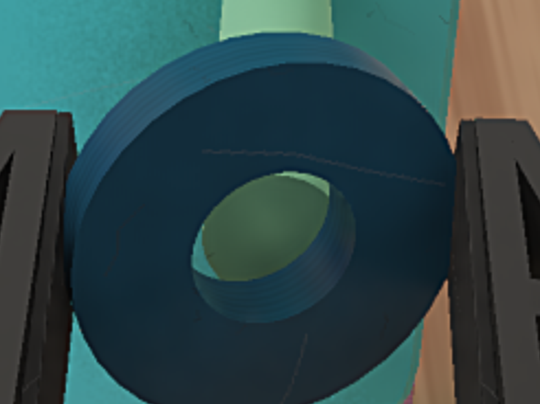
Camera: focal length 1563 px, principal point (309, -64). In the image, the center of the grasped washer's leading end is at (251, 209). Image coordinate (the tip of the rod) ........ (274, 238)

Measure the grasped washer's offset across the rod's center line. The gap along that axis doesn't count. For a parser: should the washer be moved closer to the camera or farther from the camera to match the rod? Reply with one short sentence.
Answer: It should be moved farther from the camera.
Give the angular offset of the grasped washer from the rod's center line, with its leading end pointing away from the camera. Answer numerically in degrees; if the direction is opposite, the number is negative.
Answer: 0
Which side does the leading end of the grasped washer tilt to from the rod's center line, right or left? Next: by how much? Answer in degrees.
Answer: 19 deg left
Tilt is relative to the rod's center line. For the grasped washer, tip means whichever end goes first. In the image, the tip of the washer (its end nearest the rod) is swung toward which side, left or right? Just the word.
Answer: left
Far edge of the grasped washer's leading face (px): (248, 372)
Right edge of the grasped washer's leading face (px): (432, 180)
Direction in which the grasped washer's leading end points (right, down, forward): [-0.33, -0.36, 0.87]
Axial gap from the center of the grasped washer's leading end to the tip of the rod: 3.9 mm
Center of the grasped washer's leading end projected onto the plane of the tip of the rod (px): (252, 177)
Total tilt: 19 deg
